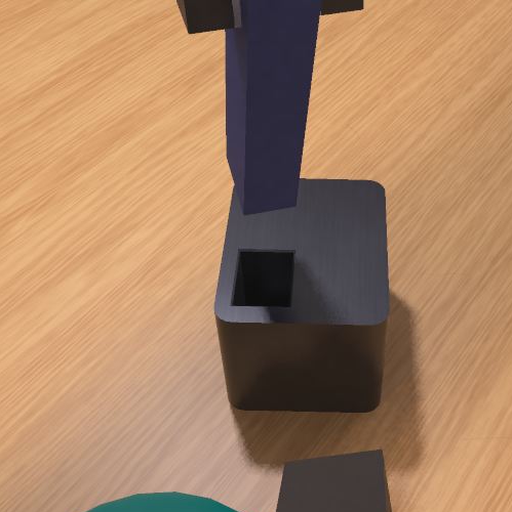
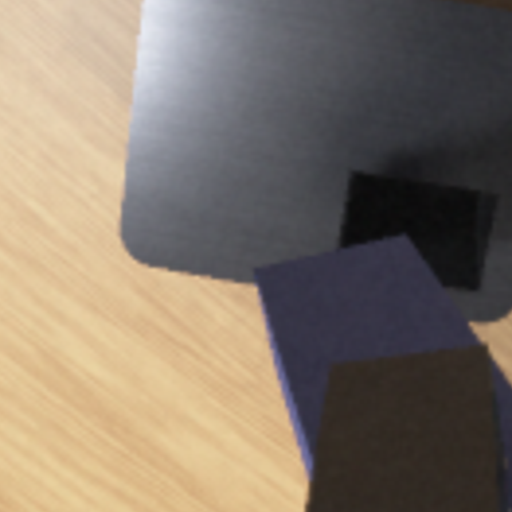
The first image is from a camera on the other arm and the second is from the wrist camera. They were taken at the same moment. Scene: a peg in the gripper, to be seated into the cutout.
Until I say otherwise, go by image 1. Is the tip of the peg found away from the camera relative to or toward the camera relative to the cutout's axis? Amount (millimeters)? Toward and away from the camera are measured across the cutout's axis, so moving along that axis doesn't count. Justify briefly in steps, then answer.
Image 1: tip at (260,182), cutout at (263,277)
Image 2: tip at (339,300), cutout at (417,234)
Let g be the gap along the axis, d the offset away from image 1's camera, and s the offset to the right in image 1
s ≈ 1.6 mm
In image 1 it looks 36.5 mm out along the axis: 0.69 g + 0.72 d = 36.5
In image 2 it looks -13.6 mm across the axis (right is positive): -1.0 d - 0.02 s = -13.6
Solving: g = 38.7 mm, d = 13.6 mm
Answer: Away, 13.6 mm
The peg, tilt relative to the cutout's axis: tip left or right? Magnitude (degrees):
Left, 4°
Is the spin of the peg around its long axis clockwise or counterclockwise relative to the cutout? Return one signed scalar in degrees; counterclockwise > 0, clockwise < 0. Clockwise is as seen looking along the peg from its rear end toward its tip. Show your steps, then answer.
Across its tip, its midline runs from (236,186) to (284,178)
Matched to the cutout, that would run from (235,179) to (285,184)
So it's rolled about 19° counterclockwise
Answer: 19
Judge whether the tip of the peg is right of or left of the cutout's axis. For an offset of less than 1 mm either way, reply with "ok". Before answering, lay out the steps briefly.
Tip at (260,182), cutout at (263,277)
Gap along the axis ≈ 38.7 mm
Pushed straight in, it lands at (266,253)
Its miss has a component of 3.9 px right
Scale that way ≈ 2.41 px/mm
Offset = 3.9 / 2.41 = 1.6 mm
Answer: Right
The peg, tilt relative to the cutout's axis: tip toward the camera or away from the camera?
Away
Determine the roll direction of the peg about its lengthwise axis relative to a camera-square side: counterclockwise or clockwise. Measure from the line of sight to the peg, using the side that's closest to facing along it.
Counterclockwise
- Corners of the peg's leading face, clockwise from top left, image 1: (228,158), (275,151), (293,206), (244,215)
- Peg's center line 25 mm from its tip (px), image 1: (262,139)
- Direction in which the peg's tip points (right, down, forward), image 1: [-0.13, 0.47, 0.87]
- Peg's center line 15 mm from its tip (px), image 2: (353,330)
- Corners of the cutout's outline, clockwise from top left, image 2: (353,173), (498,197), (478,293), (337,270)
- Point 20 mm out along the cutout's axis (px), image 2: (414,271)
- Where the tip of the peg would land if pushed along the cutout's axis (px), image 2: (353,224)
